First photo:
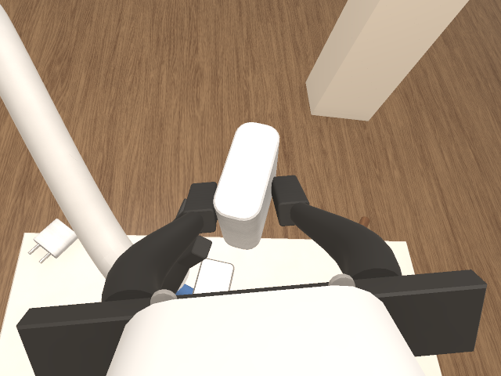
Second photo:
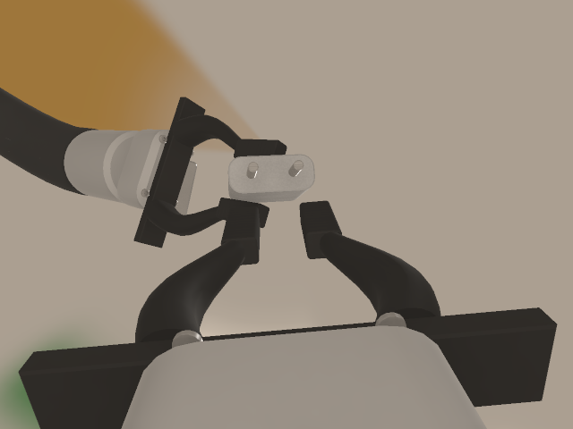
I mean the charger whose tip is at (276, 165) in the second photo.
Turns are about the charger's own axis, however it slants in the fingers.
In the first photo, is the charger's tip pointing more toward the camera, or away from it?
away

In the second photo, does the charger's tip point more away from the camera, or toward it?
toward

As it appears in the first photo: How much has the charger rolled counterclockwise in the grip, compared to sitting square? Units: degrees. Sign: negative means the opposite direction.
-20

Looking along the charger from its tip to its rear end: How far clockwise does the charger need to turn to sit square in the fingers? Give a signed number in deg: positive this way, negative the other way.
20
